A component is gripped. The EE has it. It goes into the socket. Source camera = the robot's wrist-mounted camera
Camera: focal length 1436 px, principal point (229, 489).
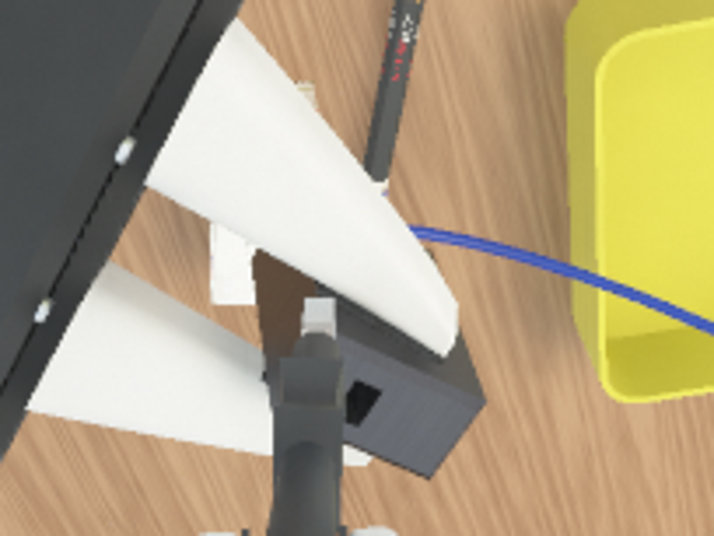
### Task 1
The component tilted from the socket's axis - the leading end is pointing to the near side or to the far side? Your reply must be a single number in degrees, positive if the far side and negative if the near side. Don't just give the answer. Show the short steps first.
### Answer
Leading end at (319, 319)
50 mm back along its center line: (306, 474)
If it were straight, that would be at (358, 501)
The difference has a component of 35.1 px to the near side
At about 6.14 px/mm, that's 35.1 / 6.14 = 5.7 mm
Its tail end leans asin(5.7 / 50) = 7° that way, so its leading end points to the far side
So: 7
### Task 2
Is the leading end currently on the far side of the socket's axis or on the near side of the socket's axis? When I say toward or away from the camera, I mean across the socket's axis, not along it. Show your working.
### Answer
Leading end at (319, 319), socket at (357, 403)
Gap along the axis ≈ 10.3 mm
Pushed straight in, it lands at (313, 289)
Its miss has a component of 121.2 px to the near side
Scale that way ≈ 5.04 px/mm
Offset = 121.2 / 5.04 = 24.0 mm
So: near side
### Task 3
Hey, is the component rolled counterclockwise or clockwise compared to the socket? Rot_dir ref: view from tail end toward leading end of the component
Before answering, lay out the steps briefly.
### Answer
Across its leading end, its midline runs from (305, 318) to (334, 319)
Matched to the socket, that would run from (307, 312) to (332, 325)
So it's rolled about 29° counterclockwise
So: counterclockwise
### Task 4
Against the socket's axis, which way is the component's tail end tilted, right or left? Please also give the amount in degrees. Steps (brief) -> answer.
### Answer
Leading end at (319, 319)
50 mm back along its center line: (306, 474)
If it were straight, that would be at (358, 501)
The difference has a component of 43.7 px left
At about 7.6 px/mm, that's 43.7 / 7.6 = 5.8 mm
Its tail end leans asin(5.8 / 50) = 7° that way, so its leading end points right
So: 7 degrees left
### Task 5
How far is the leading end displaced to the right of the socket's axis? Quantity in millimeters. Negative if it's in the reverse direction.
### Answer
-3.1
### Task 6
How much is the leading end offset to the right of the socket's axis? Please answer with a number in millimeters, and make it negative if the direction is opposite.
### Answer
-3.1
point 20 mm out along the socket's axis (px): (372, 468)
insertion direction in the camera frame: [-0.05, -0.58, 0.81]
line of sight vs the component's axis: 24 degrees
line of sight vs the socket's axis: 33 degrees
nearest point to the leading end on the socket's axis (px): (364, 435)
